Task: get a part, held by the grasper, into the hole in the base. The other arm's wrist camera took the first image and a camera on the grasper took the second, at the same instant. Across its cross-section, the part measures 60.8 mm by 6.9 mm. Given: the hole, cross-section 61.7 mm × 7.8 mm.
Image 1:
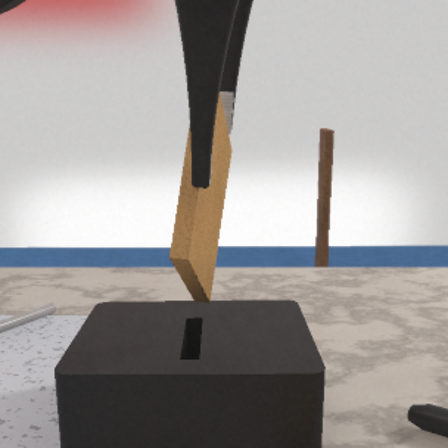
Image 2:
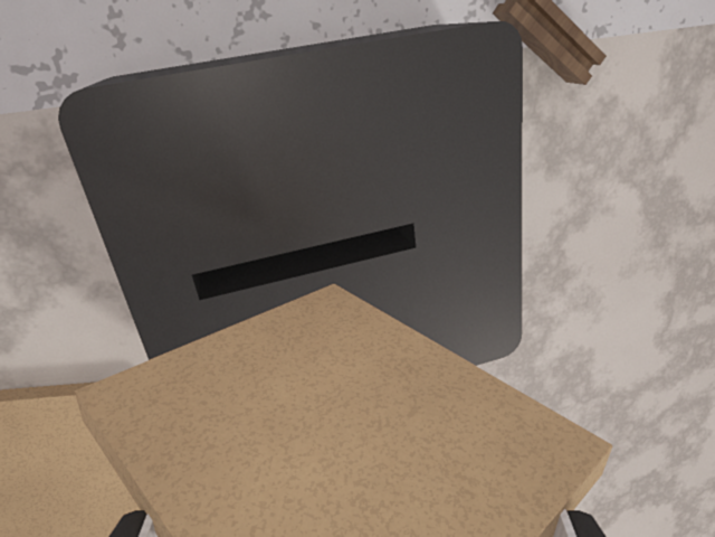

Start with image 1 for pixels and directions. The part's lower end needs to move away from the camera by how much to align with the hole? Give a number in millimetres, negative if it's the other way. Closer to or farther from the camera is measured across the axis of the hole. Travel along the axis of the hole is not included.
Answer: +23.9
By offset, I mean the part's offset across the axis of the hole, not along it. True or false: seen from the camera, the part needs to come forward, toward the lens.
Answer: False
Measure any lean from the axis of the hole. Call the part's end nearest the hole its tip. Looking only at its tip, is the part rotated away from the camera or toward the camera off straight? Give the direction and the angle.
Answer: Toward the camera, 27°
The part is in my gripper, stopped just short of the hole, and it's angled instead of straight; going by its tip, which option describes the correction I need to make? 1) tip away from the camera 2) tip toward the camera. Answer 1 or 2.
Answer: 1
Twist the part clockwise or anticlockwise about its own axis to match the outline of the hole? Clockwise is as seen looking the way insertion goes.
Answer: Anticlockwise
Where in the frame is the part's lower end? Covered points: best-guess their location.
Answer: [191, 282]
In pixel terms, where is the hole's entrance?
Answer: [192, 336]
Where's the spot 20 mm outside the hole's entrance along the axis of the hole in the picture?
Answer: [191, 291]
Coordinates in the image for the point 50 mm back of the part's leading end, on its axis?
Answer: [209, 162]
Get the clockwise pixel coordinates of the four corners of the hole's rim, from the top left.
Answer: [186, 318], [202, 317], [199, 359], [179, 359]
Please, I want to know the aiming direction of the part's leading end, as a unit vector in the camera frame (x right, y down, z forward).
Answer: [-0.15, 0.98, -0.14]
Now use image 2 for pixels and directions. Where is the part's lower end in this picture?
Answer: [227, 341]
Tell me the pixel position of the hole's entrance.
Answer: [309, 260]
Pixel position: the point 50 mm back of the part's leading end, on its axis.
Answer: [397, 485]
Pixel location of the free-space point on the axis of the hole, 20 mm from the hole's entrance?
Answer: [324, 292]
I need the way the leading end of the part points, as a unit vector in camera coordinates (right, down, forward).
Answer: [-0.69, -0.36, 0.63]
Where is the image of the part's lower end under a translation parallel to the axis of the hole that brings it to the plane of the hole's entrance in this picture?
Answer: [222, 284]
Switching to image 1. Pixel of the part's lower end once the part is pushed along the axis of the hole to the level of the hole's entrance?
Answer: [192, 353]
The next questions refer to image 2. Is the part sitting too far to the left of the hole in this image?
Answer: Yes
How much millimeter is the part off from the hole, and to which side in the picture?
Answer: 23.9 mm to the left
